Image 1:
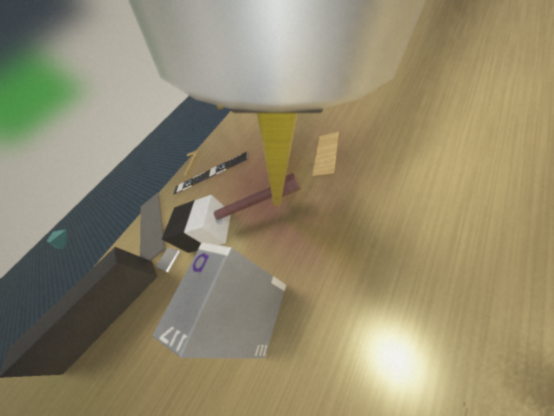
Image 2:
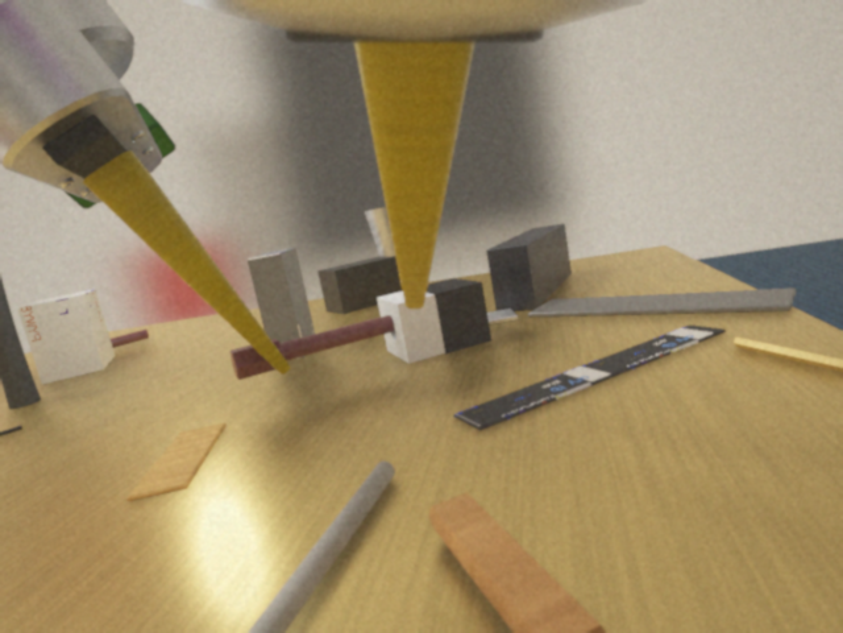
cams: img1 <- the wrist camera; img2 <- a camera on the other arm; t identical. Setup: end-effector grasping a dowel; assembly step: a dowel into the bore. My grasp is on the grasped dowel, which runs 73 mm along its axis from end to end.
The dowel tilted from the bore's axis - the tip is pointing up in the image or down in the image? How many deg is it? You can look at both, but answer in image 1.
down, 5°

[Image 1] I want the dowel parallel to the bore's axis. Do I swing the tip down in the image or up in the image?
up

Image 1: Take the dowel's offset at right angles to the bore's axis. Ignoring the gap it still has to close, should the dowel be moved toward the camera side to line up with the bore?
No

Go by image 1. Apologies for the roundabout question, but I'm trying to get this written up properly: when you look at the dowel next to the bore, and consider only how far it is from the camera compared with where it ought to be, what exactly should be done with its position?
Move it farther from the camera

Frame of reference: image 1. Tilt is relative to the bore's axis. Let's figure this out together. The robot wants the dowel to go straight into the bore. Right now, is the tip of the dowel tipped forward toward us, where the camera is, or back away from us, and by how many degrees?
Forward toward us, 3 degrees.

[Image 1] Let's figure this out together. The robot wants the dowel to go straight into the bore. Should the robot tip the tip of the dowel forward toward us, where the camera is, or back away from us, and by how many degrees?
Back away from us, 3 degrees.

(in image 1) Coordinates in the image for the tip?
(216, 215)

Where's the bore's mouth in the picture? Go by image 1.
(218, 219)

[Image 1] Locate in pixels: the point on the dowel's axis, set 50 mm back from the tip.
(269, 192)

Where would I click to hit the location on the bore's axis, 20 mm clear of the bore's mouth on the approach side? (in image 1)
(238, 213)

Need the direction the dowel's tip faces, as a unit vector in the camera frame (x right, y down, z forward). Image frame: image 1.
[-0.89, 0.35, 0.29]

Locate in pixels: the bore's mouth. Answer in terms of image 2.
(392, 329)

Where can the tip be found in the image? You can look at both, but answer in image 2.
(390, 323)

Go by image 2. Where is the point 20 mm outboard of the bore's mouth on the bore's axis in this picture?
(352, 340)

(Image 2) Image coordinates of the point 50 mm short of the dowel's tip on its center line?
(288, 350)

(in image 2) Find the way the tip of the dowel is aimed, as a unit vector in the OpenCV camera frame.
[0.88, -0.23, 0.41]

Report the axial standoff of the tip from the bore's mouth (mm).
0.6 mm

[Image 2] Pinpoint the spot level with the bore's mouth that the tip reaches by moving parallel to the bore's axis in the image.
(392, 323)

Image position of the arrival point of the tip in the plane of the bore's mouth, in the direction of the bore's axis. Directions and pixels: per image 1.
(216, 215)
